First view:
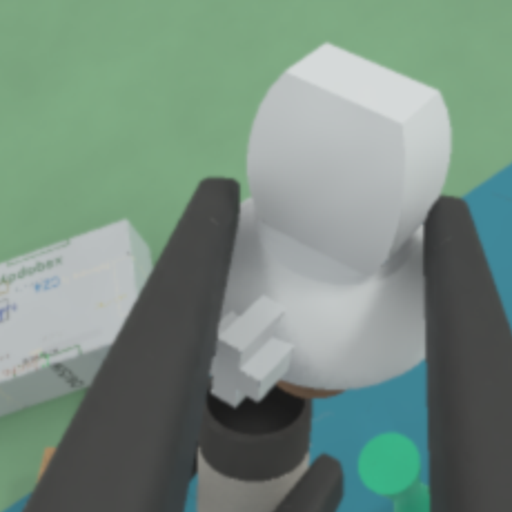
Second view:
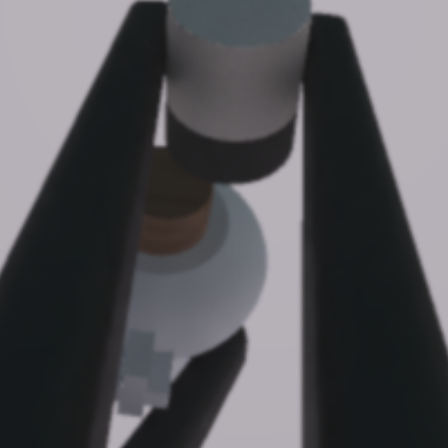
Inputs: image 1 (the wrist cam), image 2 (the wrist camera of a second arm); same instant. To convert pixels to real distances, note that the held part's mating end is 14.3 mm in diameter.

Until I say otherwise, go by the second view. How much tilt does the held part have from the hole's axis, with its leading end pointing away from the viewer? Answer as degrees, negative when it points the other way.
+1
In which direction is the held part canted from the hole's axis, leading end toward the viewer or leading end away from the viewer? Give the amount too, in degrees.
1° away
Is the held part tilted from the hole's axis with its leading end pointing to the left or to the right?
right
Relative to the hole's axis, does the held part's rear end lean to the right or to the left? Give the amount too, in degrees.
5° left
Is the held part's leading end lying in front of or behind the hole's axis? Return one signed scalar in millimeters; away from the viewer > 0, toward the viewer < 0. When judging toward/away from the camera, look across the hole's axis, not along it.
+1.4
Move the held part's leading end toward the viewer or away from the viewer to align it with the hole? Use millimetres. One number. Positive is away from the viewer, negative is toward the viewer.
-1.4
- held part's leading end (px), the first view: [311, 362]
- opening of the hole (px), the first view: [255, 398]
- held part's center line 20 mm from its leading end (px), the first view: [330, 257]
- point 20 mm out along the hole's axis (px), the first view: [260, 294]
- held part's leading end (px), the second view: [164, 181]
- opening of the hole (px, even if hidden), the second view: [229, 137]
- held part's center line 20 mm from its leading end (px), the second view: [149, 269]
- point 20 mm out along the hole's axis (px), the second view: [221, 233]
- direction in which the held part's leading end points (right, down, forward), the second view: [0.16, -0.77, -0.62]
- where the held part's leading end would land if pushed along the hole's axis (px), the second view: [166, 127]
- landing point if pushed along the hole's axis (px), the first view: [307, 418]
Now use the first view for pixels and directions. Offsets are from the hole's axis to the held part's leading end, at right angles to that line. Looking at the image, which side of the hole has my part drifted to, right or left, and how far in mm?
Right, 7.8 mm
